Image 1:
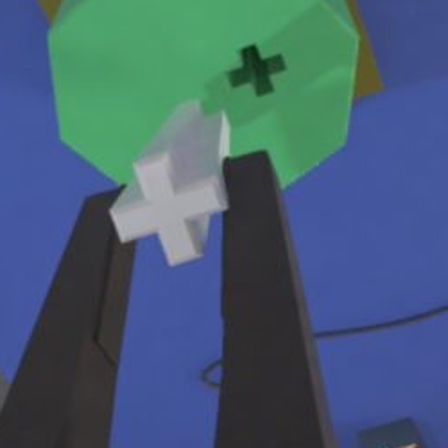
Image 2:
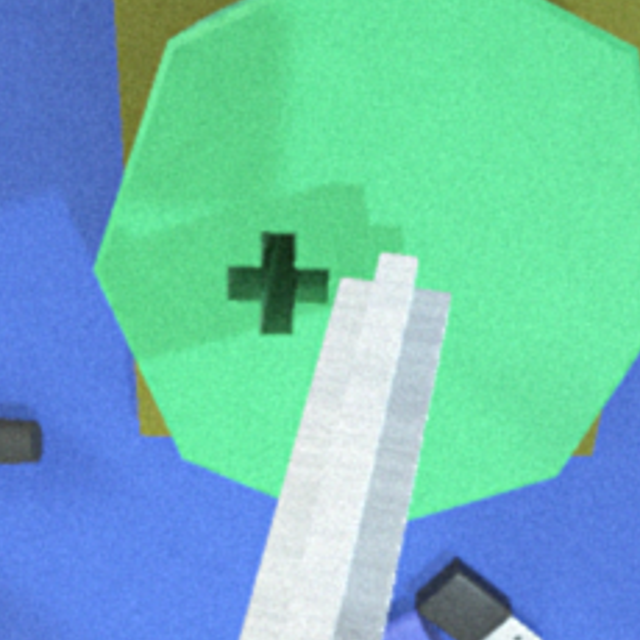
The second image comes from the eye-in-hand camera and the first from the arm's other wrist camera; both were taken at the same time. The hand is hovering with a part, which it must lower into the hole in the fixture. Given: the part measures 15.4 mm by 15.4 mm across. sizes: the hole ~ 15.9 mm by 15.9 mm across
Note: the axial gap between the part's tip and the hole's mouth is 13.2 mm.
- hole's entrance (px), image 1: (256, 71)
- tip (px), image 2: (395, 294)
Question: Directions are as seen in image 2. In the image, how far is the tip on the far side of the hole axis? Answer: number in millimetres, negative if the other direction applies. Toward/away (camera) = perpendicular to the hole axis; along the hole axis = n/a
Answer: -4.0
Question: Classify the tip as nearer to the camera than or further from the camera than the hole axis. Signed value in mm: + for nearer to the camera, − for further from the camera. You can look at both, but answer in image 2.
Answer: +4.0
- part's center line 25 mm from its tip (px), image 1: (193, 142)
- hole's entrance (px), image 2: (277, 285)
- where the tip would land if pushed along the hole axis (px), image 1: (199, 101)
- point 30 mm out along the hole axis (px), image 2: (260, 352)
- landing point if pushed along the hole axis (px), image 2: (393, 268)
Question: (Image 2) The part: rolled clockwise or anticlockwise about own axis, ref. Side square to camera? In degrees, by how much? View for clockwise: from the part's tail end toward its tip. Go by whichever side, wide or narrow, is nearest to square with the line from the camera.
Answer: 5° anticlockwise
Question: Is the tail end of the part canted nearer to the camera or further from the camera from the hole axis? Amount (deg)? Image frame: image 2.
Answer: 26° further
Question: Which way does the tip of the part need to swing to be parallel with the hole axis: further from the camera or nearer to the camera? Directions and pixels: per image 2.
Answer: further
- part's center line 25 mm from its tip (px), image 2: (363, 428)
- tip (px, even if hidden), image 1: (198, 128)
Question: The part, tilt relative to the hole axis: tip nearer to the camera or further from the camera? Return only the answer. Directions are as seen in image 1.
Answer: further
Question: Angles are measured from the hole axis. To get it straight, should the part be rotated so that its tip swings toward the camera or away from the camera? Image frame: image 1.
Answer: Toward the camera
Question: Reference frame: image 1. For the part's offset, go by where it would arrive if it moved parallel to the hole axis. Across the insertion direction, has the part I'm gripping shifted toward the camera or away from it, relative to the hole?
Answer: It has shifted away from the camera.
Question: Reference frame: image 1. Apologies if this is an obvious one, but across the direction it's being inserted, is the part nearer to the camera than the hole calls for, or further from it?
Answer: further
